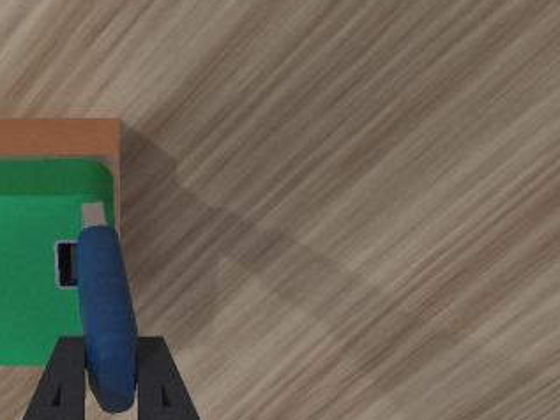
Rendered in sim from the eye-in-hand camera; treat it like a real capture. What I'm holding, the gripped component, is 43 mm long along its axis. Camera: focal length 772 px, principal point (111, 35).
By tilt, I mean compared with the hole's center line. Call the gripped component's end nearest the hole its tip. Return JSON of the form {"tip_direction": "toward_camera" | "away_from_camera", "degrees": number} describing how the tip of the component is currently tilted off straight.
{"tip_direction": "away_from_camera", "degrees": 5}

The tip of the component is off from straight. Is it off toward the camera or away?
away

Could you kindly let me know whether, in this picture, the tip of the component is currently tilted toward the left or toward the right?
The tip is tilted toward the left.

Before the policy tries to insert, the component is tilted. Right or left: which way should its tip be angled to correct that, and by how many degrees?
Right, 6 degrees

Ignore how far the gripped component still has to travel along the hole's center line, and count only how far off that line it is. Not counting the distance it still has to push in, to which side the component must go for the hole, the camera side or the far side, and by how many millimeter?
To the far side, 15 mm.

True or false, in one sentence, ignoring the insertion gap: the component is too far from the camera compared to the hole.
False, it is not too far from the camera.

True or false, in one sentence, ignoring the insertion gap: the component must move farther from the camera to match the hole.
True, it must move farther from the camera.

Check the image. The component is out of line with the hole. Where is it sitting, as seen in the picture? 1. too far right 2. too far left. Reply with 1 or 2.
1
